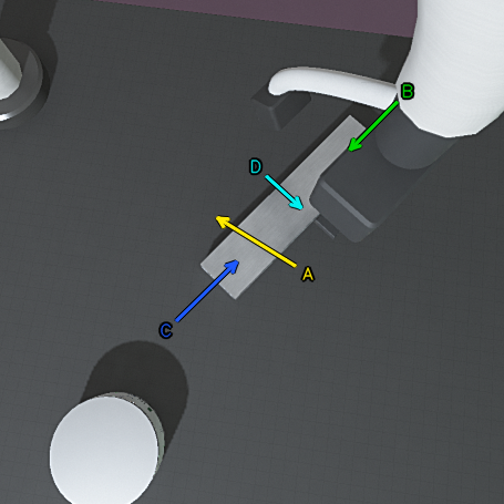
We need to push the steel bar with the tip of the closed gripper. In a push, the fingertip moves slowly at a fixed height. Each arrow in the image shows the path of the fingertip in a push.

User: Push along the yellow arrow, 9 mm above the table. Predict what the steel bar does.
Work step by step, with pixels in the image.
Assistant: The push goes from [294, 265] to [218, 218].
In the image, it goes mostly left.
The center of mass is at [293, 206].
The push's line passes below the center of mass.
Pushing left, below the center of mass, turns it clockwise.
Answer: It slides, and turns clockwise by about 35° (seen from above).
